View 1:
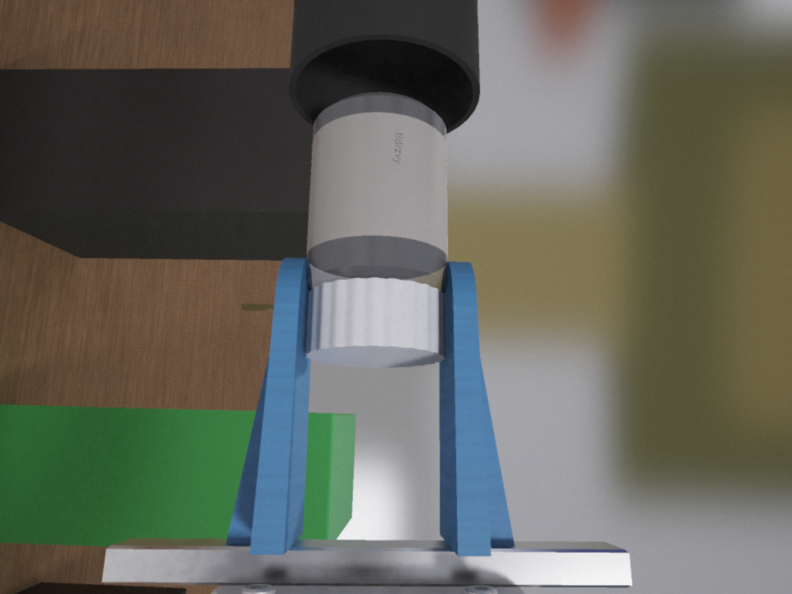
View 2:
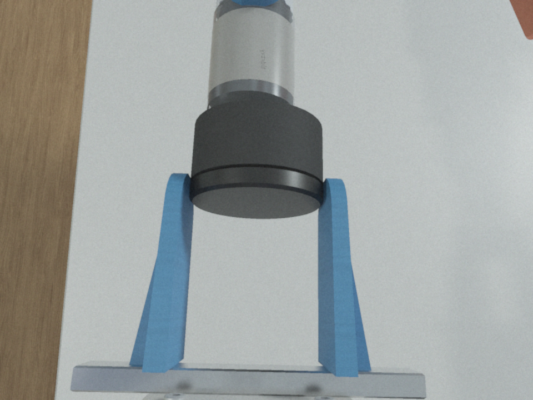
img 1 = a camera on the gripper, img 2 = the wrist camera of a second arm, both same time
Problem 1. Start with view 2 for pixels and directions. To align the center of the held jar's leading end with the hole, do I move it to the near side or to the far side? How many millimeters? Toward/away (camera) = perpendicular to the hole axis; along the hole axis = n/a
1 mm to the near side
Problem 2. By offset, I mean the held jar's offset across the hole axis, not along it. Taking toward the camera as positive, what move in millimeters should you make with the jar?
1 mm
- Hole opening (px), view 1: [384, 98]
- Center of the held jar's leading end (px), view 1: [380, 125]
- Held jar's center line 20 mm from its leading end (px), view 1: [378, 212]
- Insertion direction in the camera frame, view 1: [0.01, -0.97, 0.26]
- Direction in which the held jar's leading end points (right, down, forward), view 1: [0.01, -0.97, 0.26]
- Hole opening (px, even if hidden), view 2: [258, 131]
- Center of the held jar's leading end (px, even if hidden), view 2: [250, 118]
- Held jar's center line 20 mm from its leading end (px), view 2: [252, 63]
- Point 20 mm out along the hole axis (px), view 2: [260, 75]
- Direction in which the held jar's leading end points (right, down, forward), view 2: [-0.03, 0.97, -0.26]
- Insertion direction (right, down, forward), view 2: [-0.03, 0.97, -0.26]
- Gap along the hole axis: 5 mm
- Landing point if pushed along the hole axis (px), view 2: [249, 132]
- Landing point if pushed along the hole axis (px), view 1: [380, 106]
